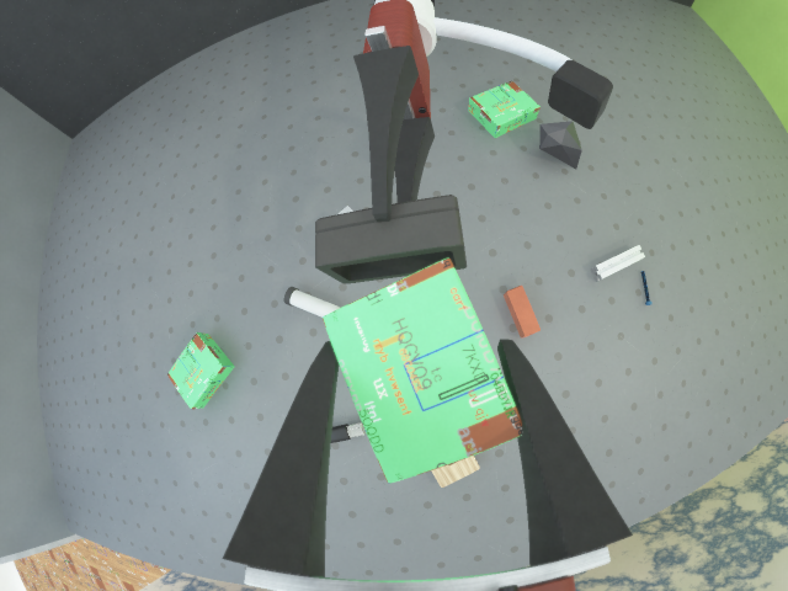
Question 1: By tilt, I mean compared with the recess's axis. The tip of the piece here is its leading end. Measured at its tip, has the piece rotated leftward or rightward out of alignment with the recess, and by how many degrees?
Leftward, 18°

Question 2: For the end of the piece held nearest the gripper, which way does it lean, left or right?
right

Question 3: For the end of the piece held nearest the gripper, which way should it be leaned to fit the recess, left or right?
left

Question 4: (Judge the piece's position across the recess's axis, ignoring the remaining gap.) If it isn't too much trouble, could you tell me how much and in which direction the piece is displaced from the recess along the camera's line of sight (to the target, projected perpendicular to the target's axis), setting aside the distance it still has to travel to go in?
17.2 mm toward the camera

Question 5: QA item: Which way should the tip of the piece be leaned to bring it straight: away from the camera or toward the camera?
The tip should be leaned 3° toward the camera.

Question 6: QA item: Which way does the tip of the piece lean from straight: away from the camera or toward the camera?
The tip leans 3° away from the camera.

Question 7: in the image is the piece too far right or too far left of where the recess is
too far left

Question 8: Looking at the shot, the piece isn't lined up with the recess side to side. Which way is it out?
Left
